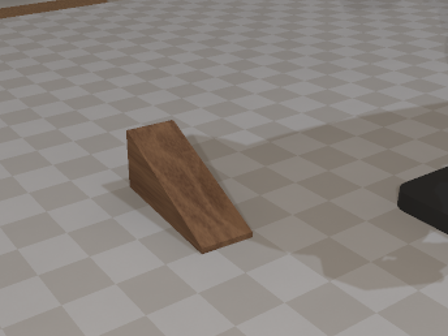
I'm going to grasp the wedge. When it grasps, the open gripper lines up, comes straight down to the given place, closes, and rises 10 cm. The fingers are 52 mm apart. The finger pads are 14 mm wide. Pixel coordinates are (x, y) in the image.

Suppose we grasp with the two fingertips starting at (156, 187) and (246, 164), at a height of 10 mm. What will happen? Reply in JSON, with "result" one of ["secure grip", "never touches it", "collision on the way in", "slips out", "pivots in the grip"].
{"result": "collision on the way in"}
